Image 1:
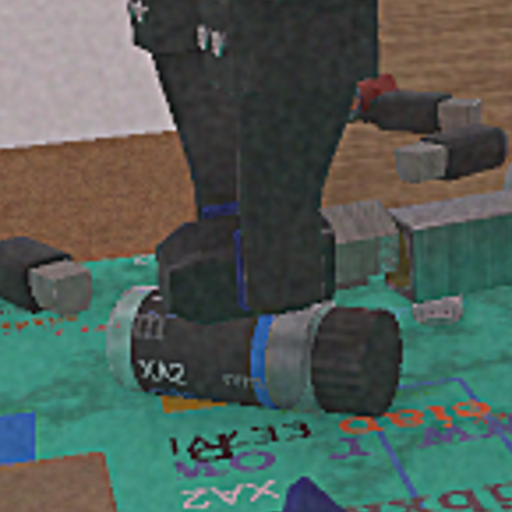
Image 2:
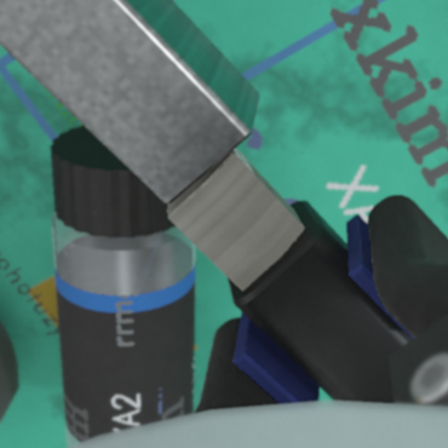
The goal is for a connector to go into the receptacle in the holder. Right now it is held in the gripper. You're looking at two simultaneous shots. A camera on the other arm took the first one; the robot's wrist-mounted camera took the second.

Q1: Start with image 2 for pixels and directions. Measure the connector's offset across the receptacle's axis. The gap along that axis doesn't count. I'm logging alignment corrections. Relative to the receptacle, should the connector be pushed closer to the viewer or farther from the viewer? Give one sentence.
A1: It should be pushed farther from the viewer.
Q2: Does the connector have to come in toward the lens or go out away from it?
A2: out
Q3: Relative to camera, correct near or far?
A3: Far
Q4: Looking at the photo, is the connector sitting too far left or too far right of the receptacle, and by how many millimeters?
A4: Too far left, 4.1 mm
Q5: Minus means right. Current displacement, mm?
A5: 4.1 mm
